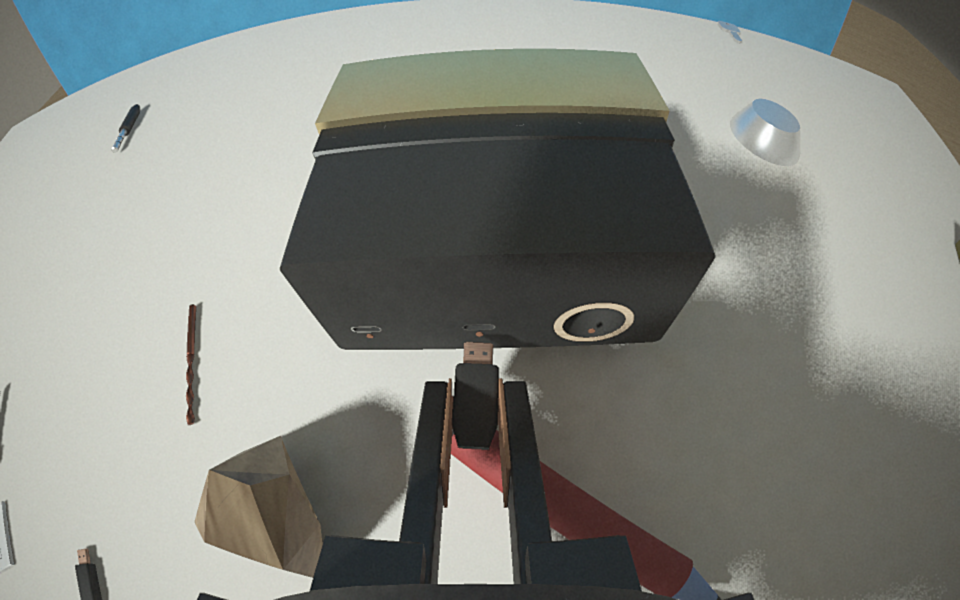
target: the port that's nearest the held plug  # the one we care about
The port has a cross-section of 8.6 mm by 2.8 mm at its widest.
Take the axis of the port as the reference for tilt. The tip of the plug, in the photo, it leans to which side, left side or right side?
right
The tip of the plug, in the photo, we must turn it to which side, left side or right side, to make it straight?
left
